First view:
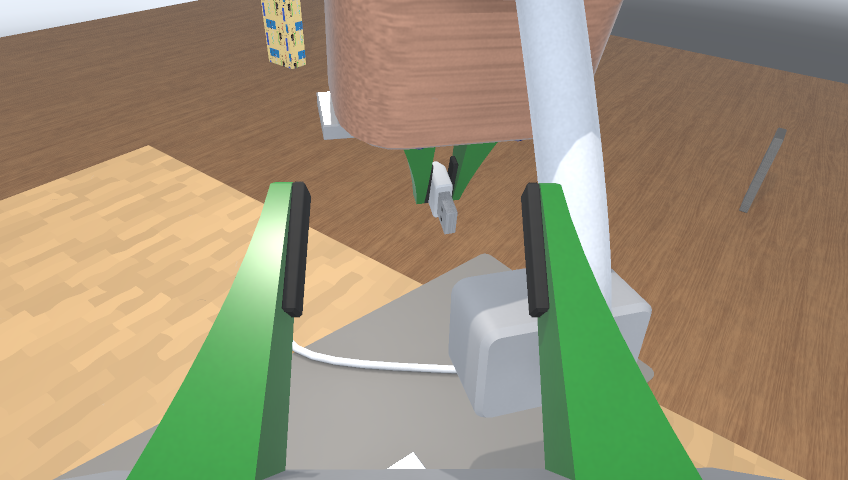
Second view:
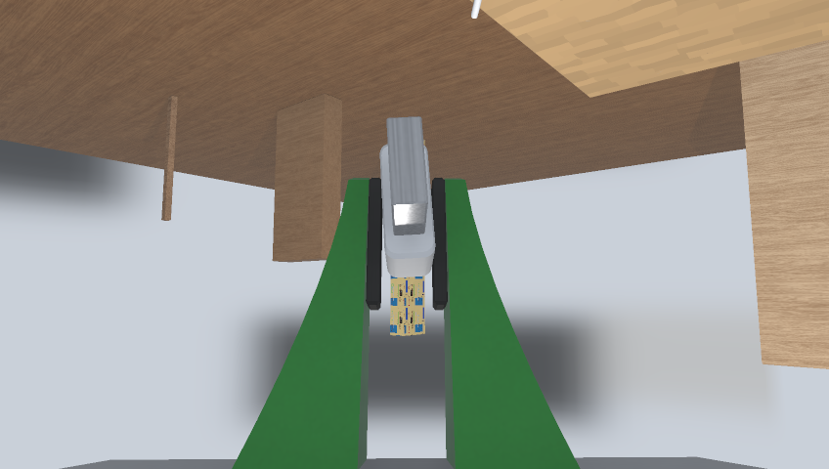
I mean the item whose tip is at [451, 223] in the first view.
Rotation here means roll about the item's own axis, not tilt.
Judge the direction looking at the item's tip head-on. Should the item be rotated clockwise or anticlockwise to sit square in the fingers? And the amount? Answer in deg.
Clockwise, 4 degrees

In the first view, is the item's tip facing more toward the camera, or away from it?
Toward

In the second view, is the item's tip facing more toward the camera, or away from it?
Toward

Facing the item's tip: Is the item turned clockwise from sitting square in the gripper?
No

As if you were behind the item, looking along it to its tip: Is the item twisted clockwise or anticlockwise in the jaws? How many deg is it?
Clockwise, 4 degrees

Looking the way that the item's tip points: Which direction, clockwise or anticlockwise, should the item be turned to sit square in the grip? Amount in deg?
Anticlockwise, 4 degrees
